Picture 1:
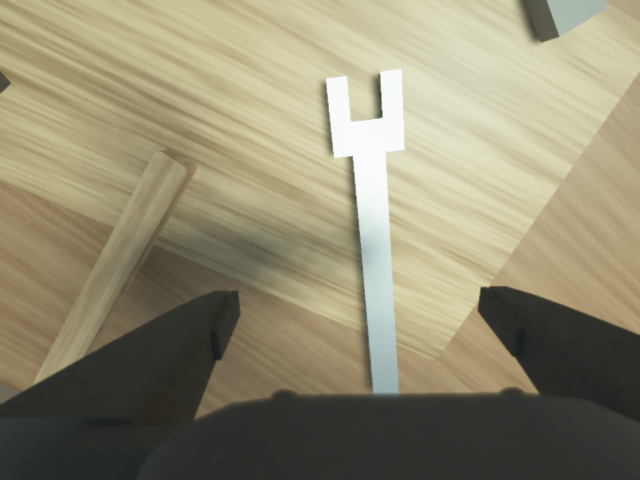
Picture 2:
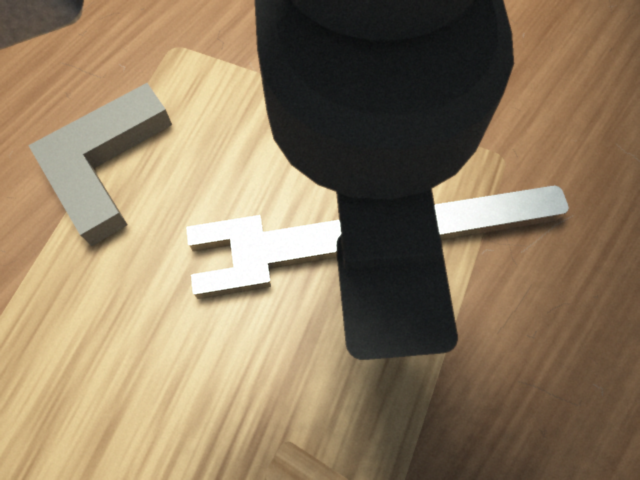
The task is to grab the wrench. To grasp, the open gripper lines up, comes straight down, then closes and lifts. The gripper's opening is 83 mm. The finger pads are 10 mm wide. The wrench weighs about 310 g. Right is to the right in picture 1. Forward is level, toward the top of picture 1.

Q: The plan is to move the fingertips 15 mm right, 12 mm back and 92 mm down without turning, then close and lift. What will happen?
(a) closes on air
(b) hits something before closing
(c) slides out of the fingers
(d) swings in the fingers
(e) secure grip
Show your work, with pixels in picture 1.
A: Open fingertips: [300, 243] and [439, 241]
Their height above the table: 3 mm
Way in: clear.
The fingers overlap it by 7 mm from their tips.
Width at the pads: 17 mm
Once gripped, the pads press on it head-on.
Weight: about 310 g
Center of mass: [374, 243], 1 mm horizontally from the middle of where it's gripped
The pads can hold that.
Answer: e

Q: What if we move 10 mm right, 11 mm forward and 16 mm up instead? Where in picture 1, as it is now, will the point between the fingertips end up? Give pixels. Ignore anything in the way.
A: [396, 292]

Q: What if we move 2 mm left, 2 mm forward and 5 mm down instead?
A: [350, 287]

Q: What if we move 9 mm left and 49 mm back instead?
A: [330, 410]

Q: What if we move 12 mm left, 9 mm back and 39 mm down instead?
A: [324, 276]
